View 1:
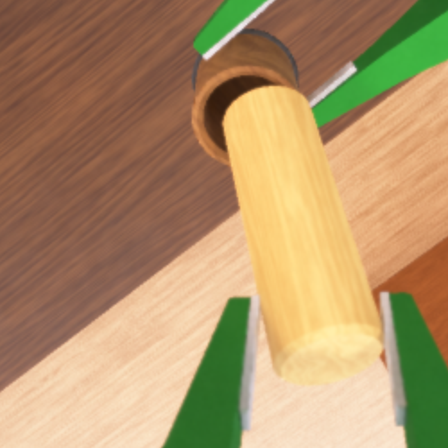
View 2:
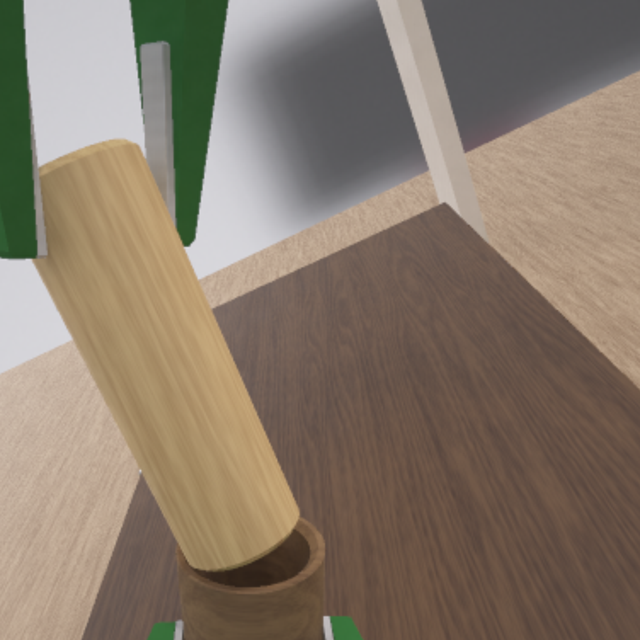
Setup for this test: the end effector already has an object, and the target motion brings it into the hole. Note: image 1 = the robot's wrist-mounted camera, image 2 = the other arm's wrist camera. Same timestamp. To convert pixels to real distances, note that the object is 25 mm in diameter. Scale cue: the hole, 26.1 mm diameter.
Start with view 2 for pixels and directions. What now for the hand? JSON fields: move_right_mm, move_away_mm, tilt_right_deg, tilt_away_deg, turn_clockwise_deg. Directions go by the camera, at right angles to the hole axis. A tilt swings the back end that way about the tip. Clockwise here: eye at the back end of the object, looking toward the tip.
{"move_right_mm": 1.0, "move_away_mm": 5.9, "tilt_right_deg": 21, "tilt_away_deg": -9, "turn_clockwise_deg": 0}
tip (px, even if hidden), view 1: (266, 115)
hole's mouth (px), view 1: (248, 119)
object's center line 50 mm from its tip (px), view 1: (305, 262)
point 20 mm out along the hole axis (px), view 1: (250, 148)
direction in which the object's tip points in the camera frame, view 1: [-0.23, -0.72, 0.66]
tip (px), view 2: (245, 539)
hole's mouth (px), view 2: (250, 544)
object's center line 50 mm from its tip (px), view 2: (135, 309)
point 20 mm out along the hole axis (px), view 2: (247, 463)
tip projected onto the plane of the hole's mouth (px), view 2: (246, 561)
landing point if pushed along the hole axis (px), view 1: (265, 108)

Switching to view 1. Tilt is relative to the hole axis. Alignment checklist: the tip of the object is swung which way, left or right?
left
